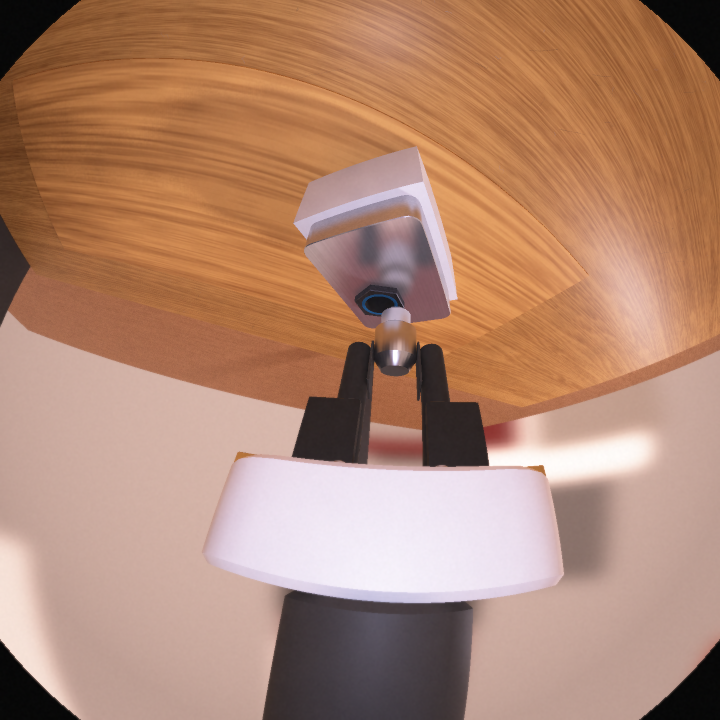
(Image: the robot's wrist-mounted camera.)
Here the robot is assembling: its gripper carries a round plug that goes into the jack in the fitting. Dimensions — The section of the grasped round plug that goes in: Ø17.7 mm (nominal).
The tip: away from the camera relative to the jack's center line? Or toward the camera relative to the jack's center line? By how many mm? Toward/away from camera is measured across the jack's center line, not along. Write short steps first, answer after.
Tip at (396, 311), jack at (379, 305)
Gap along the axis ≈ 3.5 mm
Pushed straight in, it lands at (396, 307)
Its miss has a component of 1.7 px away from the camera
Scale that way ≈ 0.91 px/mm
Offset = 1.7 / 0.91 = 1.9 mm
Final answer: away, 1.9 mm
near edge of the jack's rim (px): (379, 296)
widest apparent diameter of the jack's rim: 30 px
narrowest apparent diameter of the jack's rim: 17 px
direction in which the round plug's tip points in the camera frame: [0.08, -0.91, 0.41]
